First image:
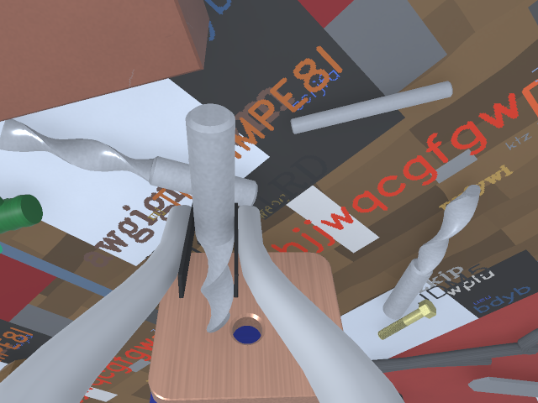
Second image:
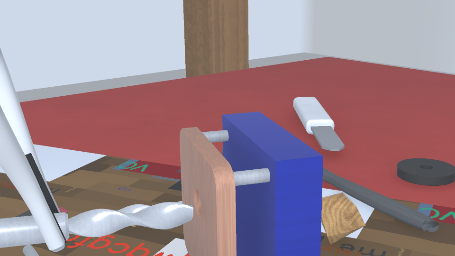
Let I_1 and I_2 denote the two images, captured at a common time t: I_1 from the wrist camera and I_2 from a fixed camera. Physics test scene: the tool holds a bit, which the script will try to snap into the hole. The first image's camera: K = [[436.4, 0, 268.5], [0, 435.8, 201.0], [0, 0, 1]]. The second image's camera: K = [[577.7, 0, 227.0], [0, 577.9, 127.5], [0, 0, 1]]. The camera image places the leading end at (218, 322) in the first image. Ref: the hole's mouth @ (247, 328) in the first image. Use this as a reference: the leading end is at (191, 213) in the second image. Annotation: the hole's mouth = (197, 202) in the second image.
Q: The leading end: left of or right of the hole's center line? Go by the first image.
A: Left
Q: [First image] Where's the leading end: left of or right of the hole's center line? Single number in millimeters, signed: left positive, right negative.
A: 9.8
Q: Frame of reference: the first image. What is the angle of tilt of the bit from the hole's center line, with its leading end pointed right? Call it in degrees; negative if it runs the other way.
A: 0
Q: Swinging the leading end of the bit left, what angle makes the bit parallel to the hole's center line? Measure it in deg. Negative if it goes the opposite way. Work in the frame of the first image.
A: 0
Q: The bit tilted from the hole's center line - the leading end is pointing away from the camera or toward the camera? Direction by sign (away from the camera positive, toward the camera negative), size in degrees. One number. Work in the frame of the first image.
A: 1
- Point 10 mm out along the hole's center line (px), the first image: (248, 312)
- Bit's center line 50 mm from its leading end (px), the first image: (214, 221)
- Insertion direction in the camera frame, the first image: [-0.06, 0.73, 0.69]
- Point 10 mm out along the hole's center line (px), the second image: (172, 205)
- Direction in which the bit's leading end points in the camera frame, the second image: [0.96, -0.06, 0.26]
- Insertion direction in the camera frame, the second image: [0.96, -0.09, 0.26]
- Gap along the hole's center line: 4.6 mm
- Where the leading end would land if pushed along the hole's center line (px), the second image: (203, 211)
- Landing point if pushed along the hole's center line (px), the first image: (218, 329)
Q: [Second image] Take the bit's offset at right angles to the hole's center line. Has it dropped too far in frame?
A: Yes
